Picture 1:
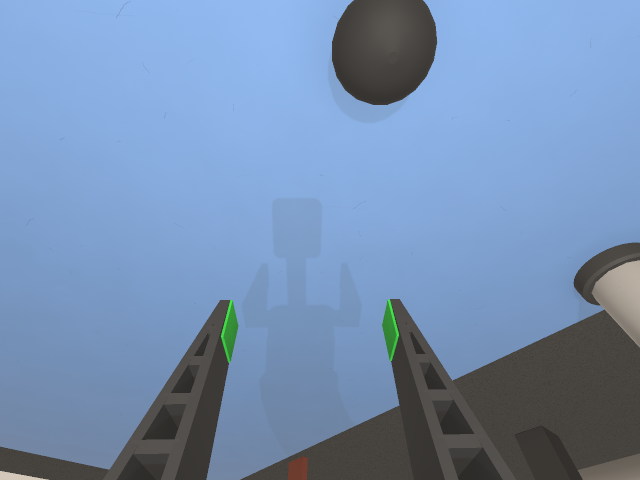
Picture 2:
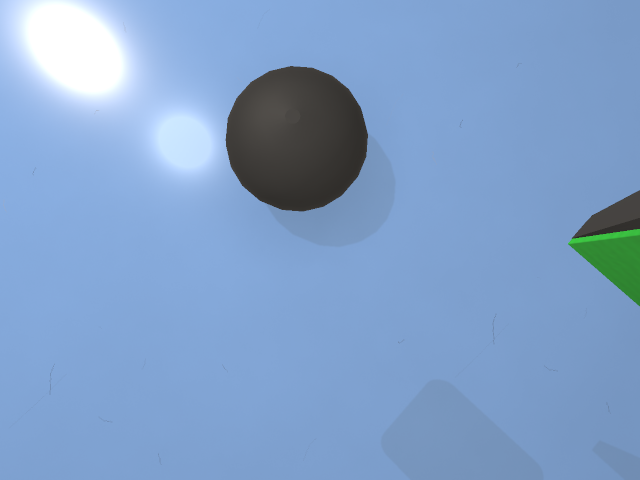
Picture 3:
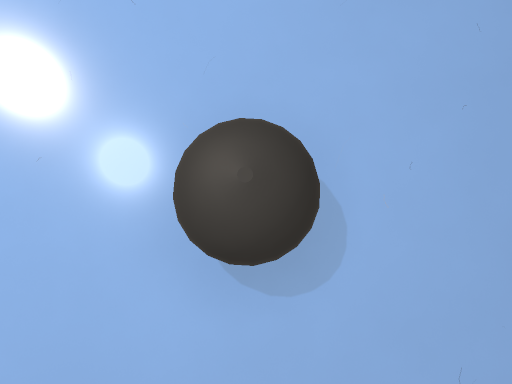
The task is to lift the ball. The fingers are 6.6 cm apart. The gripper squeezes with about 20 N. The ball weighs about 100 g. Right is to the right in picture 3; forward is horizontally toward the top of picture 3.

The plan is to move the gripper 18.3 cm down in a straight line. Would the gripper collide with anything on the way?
No.
